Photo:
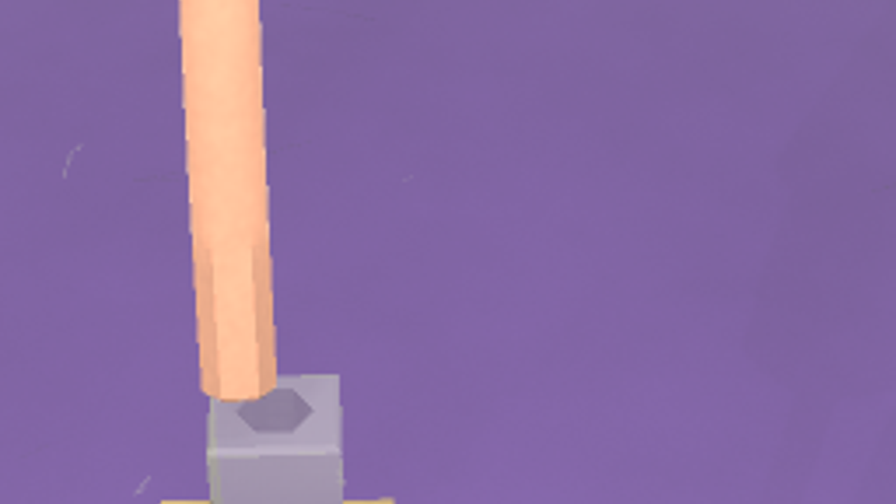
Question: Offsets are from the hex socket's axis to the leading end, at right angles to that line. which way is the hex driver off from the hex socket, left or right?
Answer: left
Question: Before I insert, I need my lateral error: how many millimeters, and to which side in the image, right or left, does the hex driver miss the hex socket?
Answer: 2.2 mm, left
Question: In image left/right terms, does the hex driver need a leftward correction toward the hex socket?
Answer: No
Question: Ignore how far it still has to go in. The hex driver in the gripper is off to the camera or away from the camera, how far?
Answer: To the camera, 1.0 mm.
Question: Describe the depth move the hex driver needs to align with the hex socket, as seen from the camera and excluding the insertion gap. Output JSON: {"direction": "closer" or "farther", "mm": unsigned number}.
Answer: {"direction": "farther", "mm": 1.0}
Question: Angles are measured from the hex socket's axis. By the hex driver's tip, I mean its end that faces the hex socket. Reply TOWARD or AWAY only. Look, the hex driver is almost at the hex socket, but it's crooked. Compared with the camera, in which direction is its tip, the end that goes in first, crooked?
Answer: TOWARD
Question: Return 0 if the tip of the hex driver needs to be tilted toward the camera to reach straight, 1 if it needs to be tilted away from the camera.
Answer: 1
